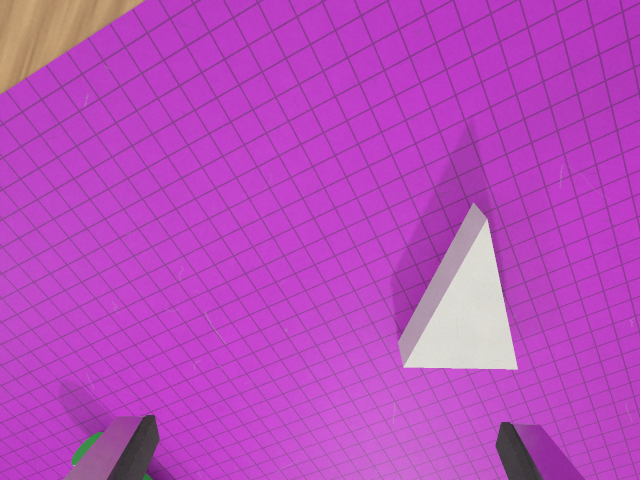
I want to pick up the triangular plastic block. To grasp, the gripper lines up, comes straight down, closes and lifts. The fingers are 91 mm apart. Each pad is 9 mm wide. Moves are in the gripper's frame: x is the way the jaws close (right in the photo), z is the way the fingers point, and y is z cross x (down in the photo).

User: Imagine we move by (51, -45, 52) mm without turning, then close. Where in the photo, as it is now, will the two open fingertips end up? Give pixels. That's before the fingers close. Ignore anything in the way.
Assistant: (344, 204) and (622, 207)

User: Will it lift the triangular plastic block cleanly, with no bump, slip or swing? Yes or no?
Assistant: Yes

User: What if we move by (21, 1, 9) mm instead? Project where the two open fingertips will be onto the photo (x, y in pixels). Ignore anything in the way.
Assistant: (242, 405) and (562, 411)

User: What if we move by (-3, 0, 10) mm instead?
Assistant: (159, 399) and (475, 405)

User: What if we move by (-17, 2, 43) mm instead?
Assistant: (154, 334) and (406, 338)

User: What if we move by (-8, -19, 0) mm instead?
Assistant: (115, 369) and (479, 376)

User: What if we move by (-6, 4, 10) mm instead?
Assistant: (151, 410) and (463, 416)
